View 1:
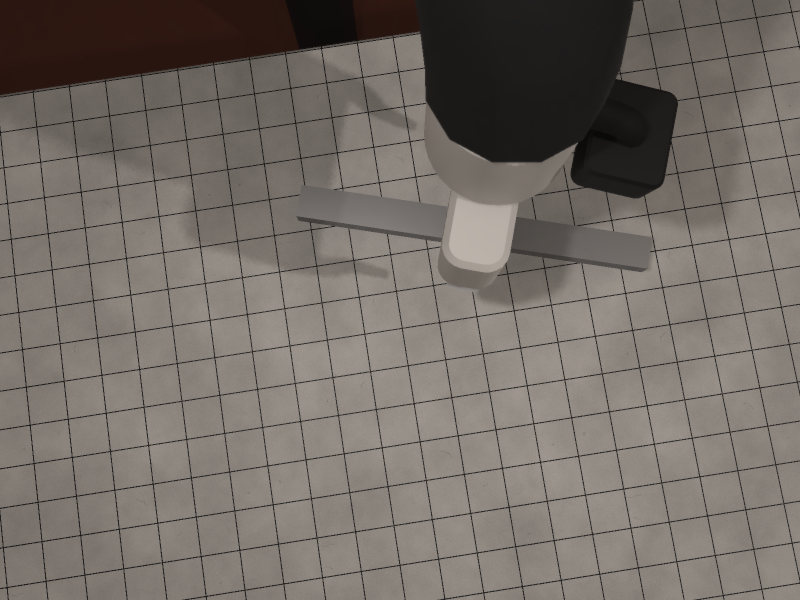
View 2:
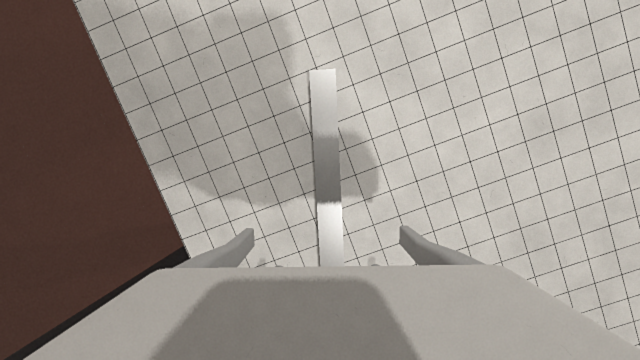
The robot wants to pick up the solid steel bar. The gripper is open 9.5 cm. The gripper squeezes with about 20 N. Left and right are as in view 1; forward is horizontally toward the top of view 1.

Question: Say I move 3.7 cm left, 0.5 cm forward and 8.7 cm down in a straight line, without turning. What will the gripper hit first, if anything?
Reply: The table
